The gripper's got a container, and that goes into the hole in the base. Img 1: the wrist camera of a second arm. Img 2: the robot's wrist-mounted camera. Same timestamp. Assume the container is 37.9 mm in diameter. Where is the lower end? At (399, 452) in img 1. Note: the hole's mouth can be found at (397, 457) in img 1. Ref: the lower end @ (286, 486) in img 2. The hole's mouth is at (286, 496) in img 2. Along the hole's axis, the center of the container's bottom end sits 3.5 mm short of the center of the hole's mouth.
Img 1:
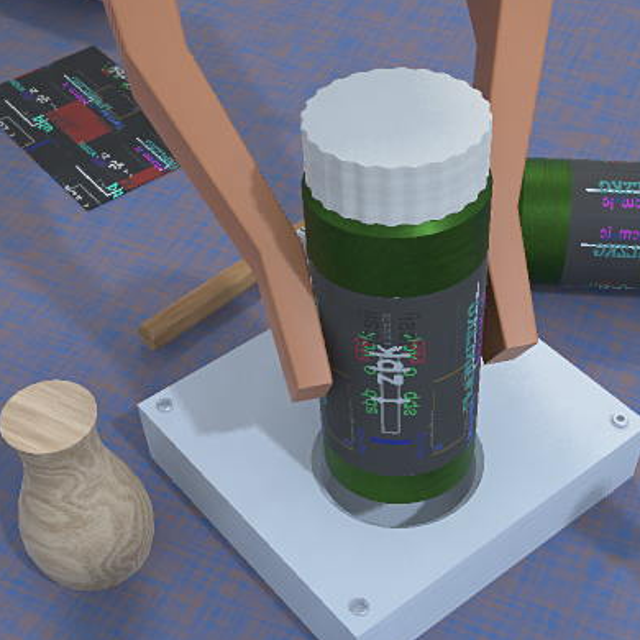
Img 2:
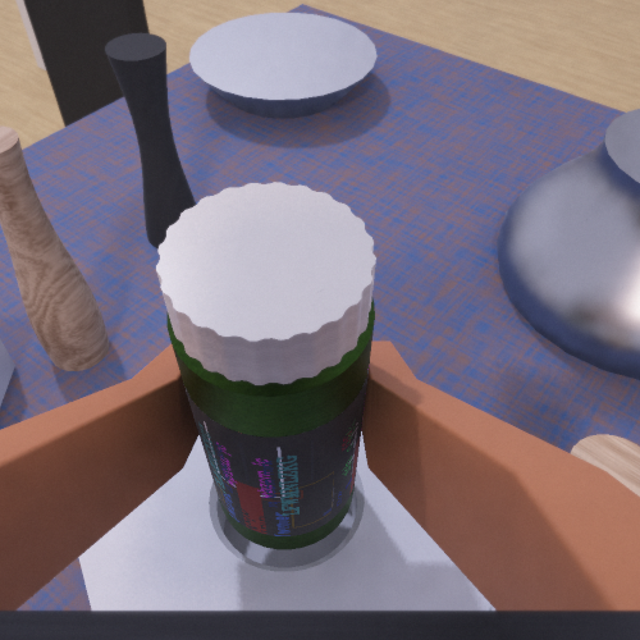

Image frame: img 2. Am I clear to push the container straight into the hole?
Not yet. Swing the container's top 5° away from the camera, pivoting on its lower end. Shift the container 1.3 mm toward the camera. Then guide it straight in.
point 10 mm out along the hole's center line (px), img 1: (398, 432)
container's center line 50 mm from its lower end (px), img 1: (397, 294)
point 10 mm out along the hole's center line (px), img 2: (285, 479)
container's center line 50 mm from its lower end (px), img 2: (278, 391)
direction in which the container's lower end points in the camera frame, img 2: [-0.01, 0.56, 0.83]
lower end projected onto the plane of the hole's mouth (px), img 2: (287, 492)
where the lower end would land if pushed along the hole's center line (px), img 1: (398, 461)
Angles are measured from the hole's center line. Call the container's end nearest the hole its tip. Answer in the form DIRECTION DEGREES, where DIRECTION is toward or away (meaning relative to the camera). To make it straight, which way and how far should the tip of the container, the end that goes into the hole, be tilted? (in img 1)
away 4
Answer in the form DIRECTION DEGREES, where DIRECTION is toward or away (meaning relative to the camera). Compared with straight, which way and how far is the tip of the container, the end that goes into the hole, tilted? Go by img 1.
toward 4
